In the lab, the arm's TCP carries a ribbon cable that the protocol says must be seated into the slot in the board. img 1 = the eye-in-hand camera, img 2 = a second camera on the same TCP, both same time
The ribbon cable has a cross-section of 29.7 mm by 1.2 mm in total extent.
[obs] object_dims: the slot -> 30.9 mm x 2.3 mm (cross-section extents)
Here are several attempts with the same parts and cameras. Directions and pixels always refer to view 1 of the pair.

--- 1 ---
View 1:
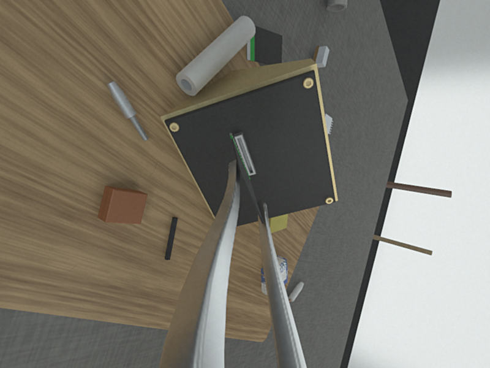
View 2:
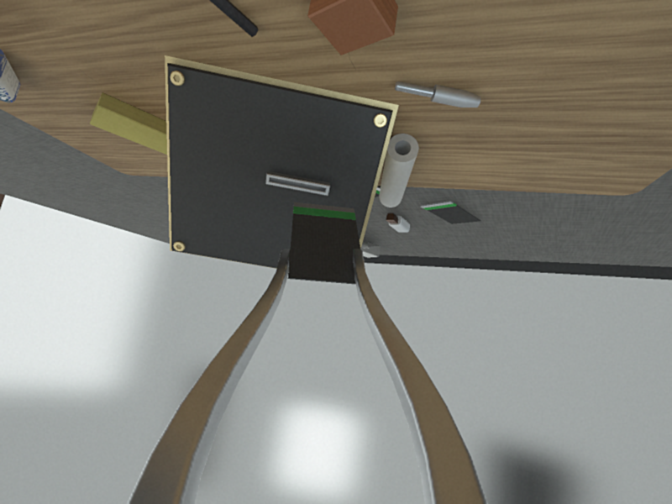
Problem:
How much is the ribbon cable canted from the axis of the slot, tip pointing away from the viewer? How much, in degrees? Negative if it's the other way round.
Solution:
+7
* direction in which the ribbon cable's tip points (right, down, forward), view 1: [-0.12, -0.47, 0.87]
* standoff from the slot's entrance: 23 mm

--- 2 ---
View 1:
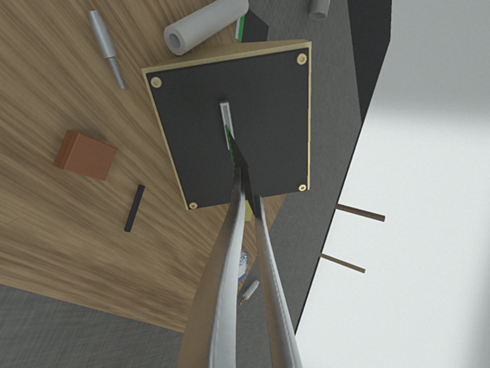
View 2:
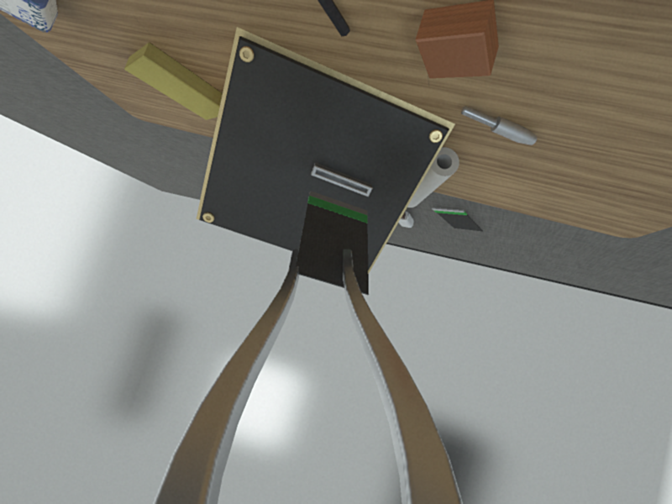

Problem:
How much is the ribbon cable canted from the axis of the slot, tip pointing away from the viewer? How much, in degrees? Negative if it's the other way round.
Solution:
+1
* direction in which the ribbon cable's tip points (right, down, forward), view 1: [-0.23, -0.51, 0.83]
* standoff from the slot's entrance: 28 mm

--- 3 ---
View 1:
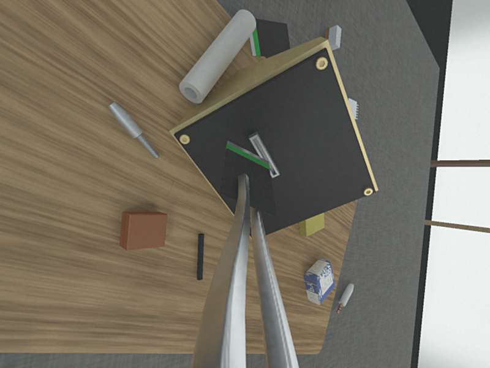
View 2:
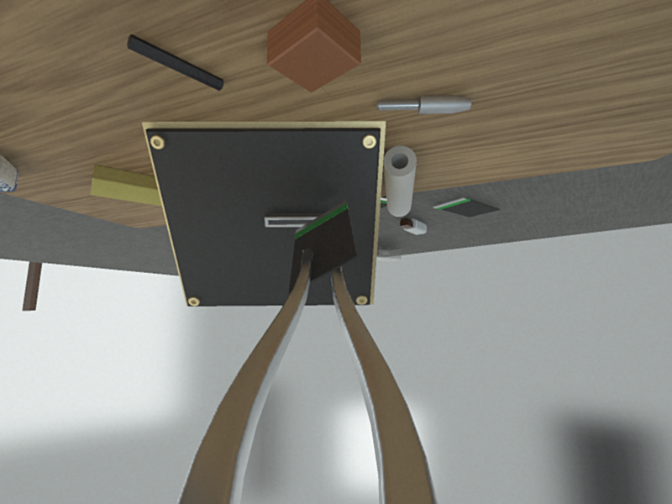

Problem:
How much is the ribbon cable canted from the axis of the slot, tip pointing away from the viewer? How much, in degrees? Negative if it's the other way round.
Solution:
+1
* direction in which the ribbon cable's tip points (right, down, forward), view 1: [0.01, -0.54, 0.84]
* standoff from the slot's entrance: 7 mm

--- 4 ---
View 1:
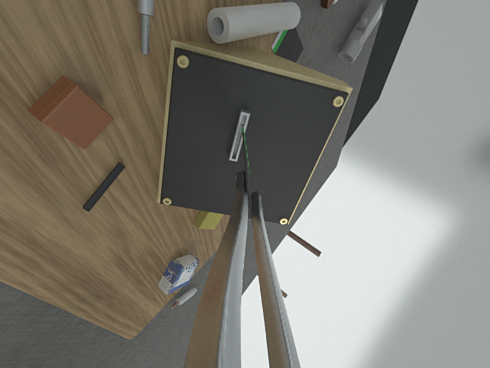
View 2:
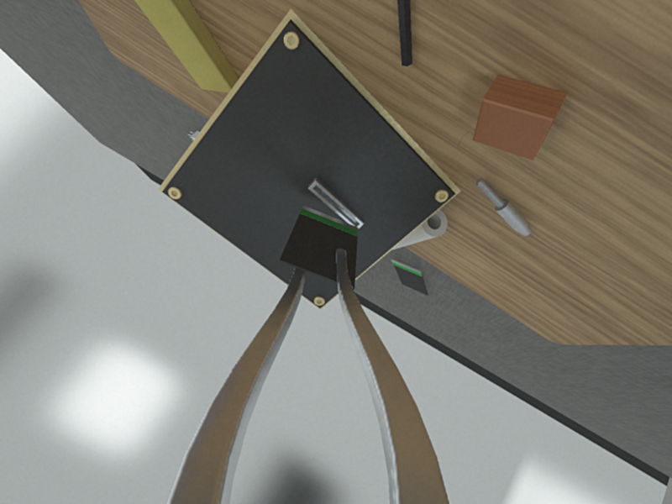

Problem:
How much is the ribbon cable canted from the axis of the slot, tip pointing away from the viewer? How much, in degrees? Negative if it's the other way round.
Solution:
-4
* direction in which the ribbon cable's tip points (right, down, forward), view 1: [-0.04, -0.64, 0.77]
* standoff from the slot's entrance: 7 mm

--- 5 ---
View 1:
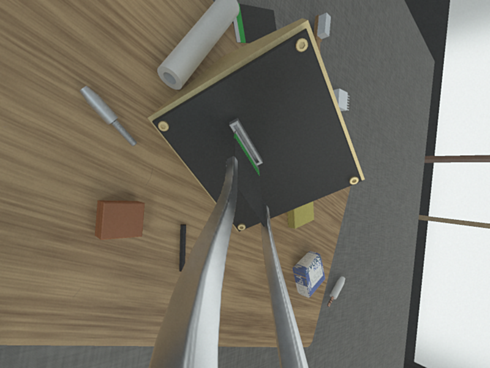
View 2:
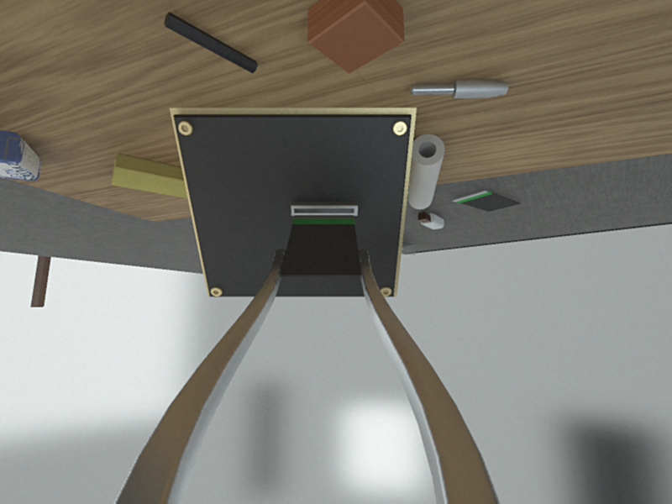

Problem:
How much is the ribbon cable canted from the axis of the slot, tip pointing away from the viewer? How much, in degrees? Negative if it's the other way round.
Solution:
0
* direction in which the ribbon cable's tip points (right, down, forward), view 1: [-0.01, -0.57, 0.82]
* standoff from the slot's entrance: 7 mm
